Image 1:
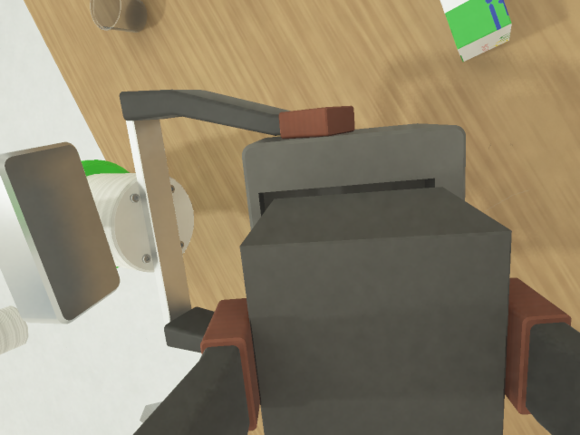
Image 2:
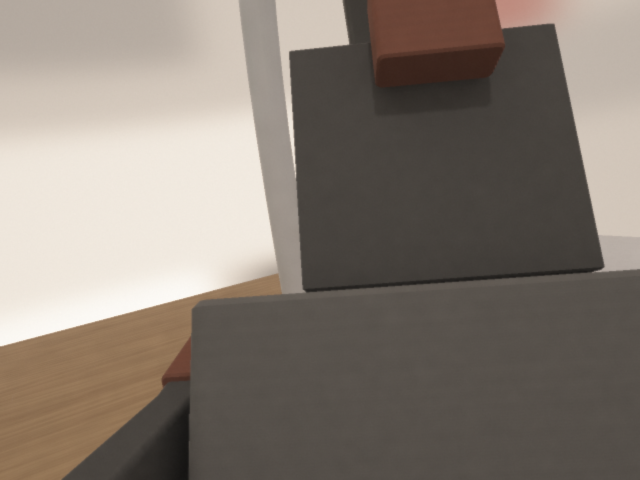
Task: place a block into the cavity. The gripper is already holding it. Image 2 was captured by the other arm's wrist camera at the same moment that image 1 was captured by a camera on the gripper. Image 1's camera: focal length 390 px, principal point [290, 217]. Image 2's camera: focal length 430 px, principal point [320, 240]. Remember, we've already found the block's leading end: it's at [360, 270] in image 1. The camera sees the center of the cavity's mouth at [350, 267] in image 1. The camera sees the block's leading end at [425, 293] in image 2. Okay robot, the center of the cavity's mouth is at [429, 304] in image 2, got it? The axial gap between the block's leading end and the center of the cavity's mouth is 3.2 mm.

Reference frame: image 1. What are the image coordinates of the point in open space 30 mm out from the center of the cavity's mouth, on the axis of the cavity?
[359, 305]
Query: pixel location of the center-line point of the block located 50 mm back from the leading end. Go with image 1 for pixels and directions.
[373, 348]
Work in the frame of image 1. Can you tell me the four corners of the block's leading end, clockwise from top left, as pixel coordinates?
[274, 198], [442, 186], [442, 338], [289, 342]
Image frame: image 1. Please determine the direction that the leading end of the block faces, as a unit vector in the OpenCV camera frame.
[0.11, -0.25, 0.96]
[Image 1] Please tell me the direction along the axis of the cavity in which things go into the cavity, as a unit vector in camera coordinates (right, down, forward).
[0.05, -0.25, 0.97]
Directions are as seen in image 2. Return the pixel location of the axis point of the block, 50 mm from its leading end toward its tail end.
[404, 115]
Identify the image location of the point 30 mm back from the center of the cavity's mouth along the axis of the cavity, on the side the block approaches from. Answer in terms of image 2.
[415, 191]
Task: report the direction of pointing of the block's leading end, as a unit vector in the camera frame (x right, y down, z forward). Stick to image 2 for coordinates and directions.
[0.07, 0.98, -0.21]
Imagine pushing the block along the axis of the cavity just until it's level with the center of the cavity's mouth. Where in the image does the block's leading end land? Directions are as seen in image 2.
[427, 305]
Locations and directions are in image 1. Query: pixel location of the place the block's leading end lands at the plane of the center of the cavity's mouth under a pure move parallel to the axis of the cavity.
[359, 267]
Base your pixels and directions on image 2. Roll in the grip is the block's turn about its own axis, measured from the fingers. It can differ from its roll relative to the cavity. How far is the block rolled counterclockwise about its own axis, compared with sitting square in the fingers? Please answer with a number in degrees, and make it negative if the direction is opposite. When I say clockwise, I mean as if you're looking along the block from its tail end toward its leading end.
0
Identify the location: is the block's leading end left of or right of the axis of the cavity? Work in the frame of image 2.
Left
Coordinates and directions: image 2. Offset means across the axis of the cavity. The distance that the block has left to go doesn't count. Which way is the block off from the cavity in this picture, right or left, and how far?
Left, 0.6 mm
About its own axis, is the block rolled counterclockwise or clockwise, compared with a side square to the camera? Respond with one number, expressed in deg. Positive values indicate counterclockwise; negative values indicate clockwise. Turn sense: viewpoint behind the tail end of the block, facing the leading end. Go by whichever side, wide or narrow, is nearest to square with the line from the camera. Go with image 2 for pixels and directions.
10
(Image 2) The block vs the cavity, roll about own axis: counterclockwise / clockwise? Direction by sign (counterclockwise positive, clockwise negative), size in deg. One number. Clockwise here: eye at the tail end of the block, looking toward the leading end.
0
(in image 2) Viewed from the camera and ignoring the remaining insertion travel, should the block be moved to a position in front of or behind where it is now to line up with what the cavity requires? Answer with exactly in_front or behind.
in_front
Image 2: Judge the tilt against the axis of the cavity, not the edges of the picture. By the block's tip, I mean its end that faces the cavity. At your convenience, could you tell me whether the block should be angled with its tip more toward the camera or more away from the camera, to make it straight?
Toward
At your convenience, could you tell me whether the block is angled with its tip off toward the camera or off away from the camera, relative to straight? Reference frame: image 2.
Away
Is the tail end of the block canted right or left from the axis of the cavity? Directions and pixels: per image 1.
Left
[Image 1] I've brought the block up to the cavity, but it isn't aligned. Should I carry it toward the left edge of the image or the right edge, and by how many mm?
The left edge, 3.2 mm
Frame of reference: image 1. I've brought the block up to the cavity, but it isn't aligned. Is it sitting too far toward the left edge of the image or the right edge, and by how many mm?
The right edge, 3.2 mm
